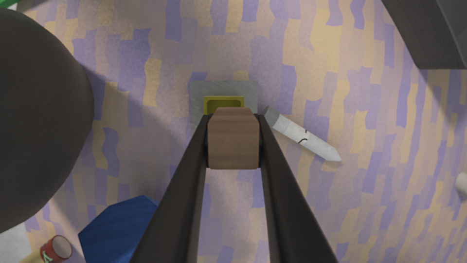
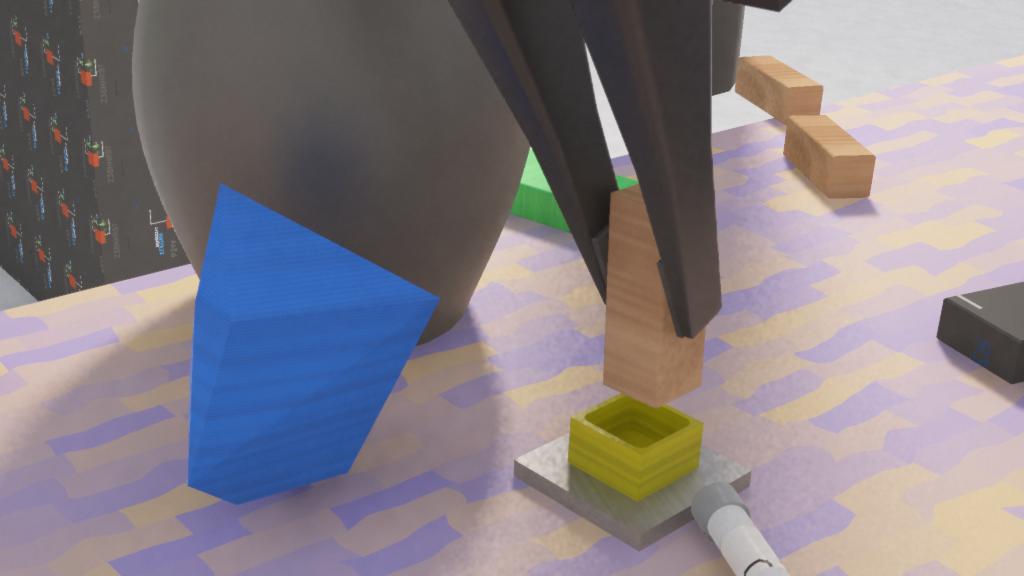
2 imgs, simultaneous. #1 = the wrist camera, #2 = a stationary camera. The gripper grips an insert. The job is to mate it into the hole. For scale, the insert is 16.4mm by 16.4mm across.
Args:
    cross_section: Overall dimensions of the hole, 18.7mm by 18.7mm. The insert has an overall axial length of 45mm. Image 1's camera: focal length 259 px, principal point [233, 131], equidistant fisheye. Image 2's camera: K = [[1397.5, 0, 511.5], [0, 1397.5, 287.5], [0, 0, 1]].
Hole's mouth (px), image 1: [223, 117]
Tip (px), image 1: [233, 123]
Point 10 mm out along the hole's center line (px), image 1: [223, 119]
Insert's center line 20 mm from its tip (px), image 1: [233, 131]
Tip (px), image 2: [652, 384]
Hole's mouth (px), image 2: [637, 419]
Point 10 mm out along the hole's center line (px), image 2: [640, 382]
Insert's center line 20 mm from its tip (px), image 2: [656, 302]
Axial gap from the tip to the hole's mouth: 12 mm
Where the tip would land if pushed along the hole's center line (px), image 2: [647, 430]
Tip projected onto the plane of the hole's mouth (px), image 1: [232, 120]

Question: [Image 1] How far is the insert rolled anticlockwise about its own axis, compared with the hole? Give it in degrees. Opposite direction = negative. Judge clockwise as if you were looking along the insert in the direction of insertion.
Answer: 0

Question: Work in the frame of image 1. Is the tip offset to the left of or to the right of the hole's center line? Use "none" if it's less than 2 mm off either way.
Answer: Right

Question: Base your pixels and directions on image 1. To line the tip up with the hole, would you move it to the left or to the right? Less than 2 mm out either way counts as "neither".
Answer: Left

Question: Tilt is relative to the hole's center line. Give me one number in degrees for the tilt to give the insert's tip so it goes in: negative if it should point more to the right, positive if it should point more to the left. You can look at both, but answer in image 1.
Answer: +3°

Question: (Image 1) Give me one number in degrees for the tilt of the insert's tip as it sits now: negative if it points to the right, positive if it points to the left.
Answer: -3°

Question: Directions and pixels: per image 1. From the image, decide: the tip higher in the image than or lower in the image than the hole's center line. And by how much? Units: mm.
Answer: 2 mm lower
